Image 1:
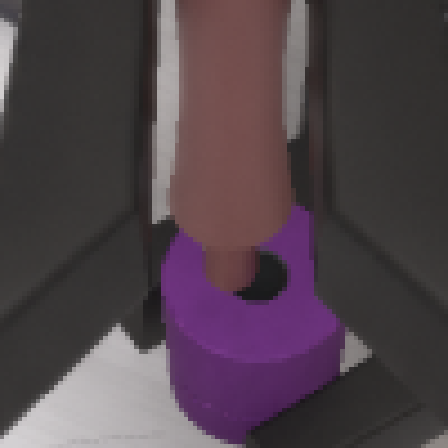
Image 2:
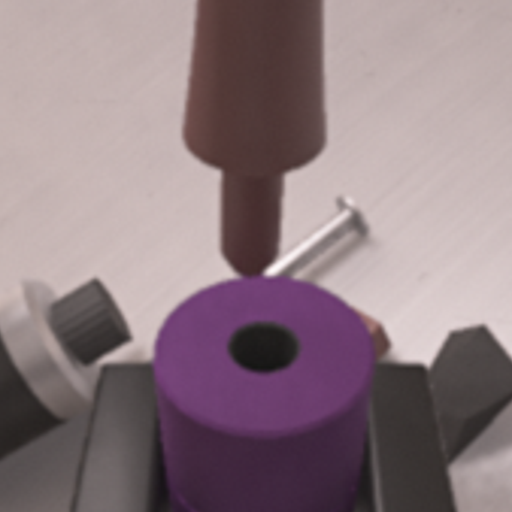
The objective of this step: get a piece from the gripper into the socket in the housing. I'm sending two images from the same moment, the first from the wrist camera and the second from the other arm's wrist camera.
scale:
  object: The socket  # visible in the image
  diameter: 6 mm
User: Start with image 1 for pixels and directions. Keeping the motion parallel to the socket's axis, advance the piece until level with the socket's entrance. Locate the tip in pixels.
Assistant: (229, 305)

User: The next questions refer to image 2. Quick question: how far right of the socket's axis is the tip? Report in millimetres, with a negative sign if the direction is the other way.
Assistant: -1

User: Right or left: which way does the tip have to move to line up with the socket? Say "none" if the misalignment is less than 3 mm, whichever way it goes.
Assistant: none

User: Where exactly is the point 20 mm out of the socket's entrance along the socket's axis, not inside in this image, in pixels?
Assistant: (265, 161)

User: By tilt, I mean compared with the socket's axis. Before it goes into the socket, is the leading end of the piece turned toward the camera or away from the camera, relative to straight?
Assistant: away

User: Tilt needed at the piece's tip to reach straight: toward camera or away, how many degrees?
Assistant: Toward, 2°

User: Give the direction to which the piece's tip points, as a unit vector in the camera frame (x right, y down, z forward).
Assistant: [-0.04, 0.65, 0.76]

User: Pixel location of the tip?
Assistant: (249, 265)

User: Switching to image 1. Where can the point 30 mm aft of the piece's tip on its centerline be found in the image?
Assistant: (231, 88)

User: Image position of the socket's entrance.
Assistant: (257, 275)

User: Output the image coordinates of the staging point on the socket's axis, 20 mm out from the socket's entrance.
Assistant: (261, 170)

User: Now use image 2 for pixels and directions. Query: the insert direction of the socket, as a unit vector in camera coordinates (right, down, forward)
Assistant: [0.00, 0.67, 0.74]

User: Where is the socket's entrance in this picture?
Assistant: (264, 346)

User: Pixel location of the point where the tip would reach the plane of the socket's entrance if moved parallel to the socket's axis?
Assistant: (249, 312)

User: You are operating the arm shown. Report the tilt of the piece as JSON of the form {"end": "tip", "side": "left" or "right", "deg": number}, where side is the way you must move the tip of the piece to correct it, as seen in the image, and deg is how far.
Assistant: {"end": "tip", "side": "right", "deg": 2}

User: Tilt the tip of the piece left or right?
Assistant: Right

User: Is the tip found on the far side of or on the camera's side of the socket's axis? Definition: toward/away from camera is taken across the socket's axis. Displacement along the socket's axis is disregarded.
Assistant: Far side

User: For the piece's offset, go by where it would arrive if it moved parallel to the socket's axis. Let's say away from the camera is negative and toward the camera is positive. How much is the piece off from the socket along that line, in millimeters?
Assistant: -4 mm

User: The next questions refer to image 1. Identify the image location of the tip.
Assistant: (230, 278)

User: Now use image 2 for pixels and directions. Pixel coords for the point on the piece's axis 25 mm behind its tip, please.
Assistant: (259, 10)

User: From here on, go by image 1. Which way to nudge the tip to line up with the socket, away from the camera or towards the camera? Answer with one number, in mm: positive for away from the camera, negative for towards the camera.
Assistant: 4

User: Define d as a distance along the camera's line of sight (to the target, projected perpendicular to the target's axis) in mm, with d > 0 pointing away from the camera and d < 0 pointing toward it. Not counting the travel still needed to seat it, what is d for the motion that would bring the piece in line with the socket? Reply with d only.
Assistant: 4

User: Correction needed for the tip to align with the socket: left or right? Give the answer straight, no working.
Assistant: Right

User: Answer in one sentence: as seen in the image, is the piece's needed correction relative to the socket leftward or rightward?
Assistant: Its needed correction is rightward.

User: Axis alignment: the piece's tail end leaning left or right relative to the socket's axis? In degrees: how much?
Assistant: 0 deg
